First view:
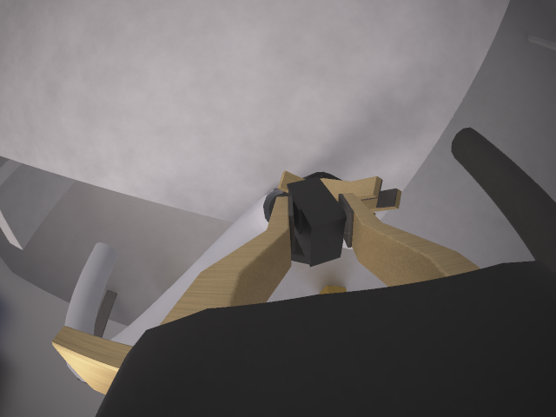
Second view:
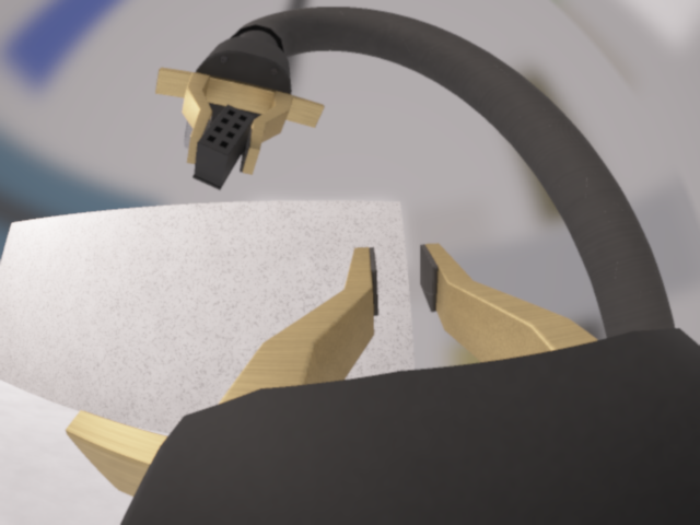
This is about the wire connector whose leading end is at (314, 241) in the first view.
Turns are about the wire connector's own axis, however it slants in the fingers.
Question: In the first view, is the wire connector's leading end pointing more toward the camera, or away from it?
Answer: away

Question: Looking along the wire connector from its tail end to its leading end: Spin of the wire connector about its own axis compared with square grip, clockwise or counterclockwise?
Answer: counterclockwise

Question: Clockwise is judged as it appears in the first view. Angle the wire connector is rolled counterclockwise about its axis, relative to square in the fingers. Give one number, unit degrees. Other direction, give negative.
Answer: 17

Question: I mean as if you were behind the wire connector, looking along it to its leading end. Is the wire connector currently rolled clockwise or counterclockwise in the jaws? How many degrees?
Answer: counterclockwise, 17°

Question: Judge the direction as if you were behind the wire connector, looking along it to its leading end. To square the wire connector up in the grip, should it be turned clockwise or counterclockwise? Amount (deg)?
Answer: clockwise, 17°
